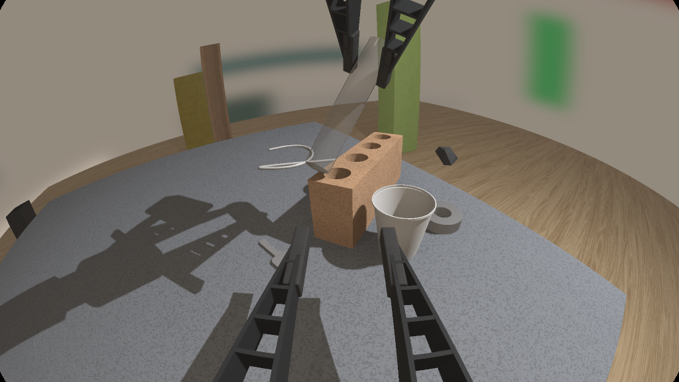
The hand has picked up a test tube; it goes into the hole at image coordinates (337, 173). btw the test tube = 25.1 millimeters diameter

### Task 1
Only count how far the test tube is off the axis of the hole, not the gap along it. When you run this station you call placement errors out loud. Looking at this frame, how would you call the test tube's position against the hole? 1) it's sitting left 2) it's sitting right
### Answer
1
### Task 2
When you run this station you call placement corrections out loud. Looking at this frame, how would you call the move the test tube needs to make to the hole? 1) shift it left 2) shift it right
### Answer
2
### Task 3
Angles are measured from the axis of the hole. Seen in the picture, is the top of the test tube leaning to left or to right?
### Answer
right
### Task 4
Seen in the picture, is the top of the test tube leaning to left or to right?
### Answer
right
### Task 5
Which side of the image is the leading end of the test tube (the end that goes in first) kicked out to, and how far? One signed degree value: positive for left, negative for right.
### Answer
30.1°
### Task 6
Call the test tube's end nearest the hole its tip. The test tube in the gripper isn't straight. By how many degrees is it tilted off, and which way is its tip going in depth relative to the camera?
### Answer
9.6°, tip toward the camera
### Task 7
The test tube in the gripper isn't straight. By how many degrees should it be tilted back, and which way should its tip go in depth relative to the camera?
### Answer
9.6°, tip away from the camera
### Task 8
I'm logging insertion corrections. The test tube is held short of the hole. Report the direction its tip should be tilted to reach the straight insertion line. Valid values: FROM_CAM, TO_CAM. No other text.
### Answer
FROM_CAM
